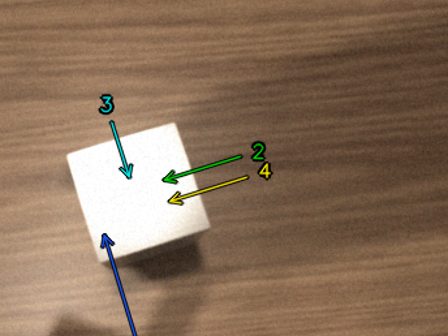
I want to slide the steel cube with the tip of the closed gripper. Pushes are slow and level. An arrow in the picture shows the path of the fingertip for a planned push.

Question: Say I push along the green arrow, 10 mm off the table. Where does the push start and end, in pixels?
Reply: From (240, 156) to (164, 180)

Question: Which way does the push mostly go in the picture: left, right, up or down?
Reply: left

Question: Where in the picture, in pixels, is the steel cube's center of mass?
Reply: (139, 203)

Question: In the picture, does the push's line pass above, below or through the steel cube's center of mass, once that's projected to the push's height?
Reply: Above it

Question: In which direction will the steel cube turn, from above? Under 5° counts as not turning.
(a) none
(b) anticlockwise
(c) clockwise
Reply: b
